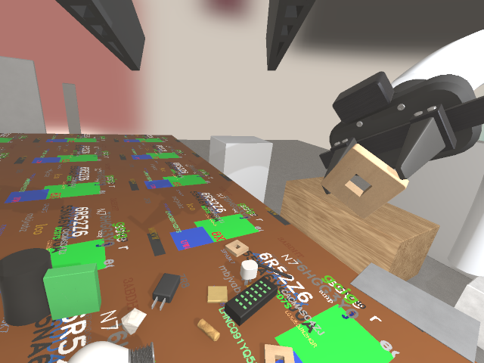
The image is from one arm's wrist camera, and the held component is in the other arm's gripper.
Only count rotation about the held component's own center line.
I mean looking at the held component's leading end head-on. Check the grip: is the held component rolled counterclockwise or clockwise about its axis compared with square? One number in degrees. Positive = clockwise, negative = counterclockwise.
-29
